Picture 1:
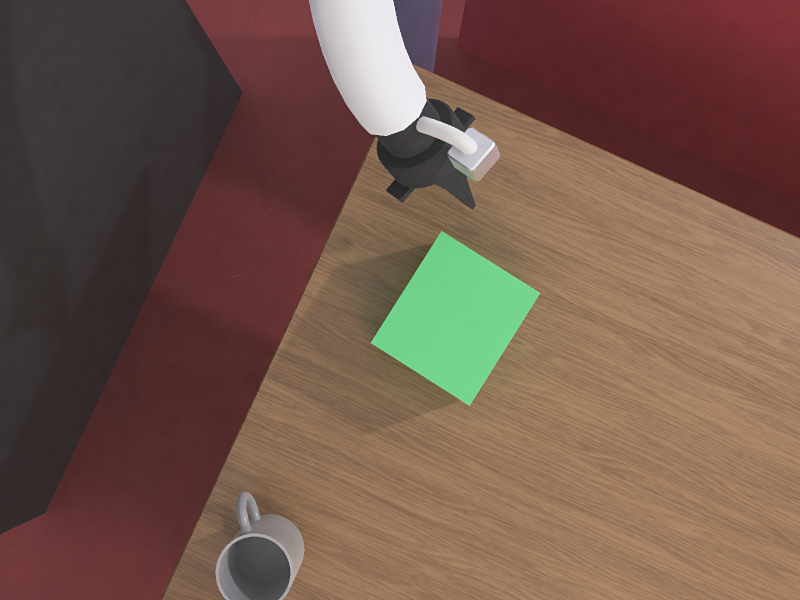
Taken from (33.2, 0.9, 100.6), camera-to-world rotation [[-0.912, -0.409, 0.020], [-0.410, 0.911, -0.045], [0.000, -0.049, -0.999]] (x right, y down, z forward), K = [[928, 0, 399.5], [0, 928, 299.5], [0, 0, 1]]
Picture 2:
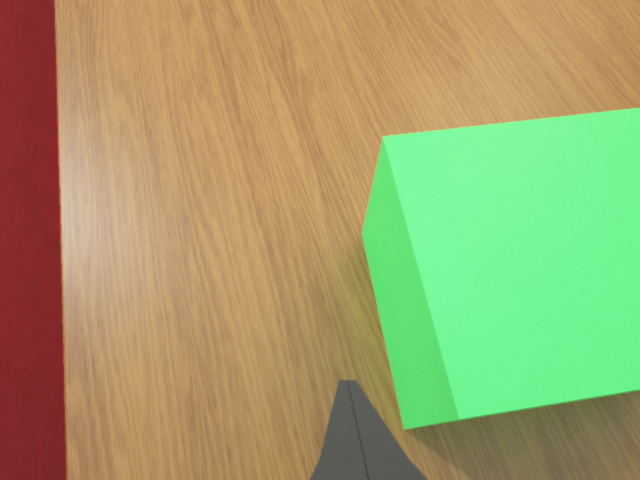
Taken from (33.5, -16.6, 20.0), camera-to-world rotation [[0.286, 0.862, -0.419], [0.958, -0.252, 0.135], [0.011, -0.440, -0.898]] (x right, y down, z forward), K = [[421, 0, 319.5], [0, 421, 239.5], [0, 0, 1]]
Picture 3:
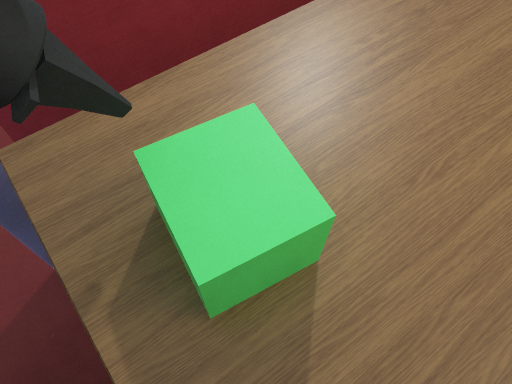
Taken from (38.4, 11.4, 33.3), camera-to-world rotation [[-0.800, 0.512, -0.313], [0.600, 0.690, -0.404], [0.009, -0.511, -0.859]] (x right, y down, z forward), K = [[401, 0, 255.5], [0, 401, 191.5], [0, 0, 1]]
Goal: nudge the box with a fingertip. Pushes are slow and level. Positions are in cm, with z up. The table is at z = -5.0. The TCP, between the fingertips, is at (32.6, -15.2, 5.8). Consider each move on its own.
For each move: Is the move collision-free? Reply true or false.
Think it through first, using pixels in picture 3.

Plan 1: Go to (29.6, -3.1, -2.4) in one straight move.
Path of the gripper's tip: (127, 111) to (235, 229)
Height above the table: 10.8 cm to 2.6 cm
After 4.3 cm, a finger hits the box at (159, 140).
Answer: false

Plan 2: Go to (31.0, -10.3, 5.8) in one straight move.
Path of the gripper's tip: (127, 111) to (170, 138)
Height above the table: 10.8 cm to 10.8 cm
Nothing is in the way.
Answer: true

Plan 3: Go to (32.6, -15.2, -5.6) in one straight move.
Path of the gripper's tip: (127, 111) to (153, 179)
Height above the table: 10.8 cm to -0.6 cm
After 10.5 cm, a finger hits the table at (148, 177).
Answer: false

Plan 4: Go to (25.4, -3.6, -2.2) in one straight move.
Path of the gripper's tip: (127, 111) to (265, 203)
Height above the table: 10.8 cm to 2.8 cm
After 5.1 cm, a finger hits the box at (173, 135).
Answer: false
